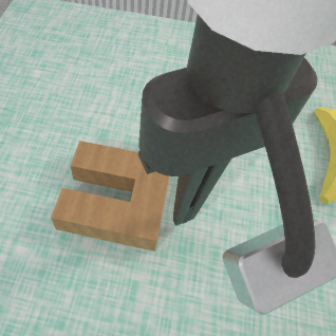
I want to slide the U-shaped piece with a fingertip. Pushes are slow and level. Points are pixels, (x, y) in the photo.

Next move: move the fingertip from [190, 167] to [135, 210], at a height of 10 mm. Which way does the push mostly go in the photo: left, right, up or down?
left

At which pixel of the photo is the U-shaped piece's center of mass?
[119, 194]

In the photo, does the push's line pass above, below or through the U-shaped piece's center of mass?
Below it

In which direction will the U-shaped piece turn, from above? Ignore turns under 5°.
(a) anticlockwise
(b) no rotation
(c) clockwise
c
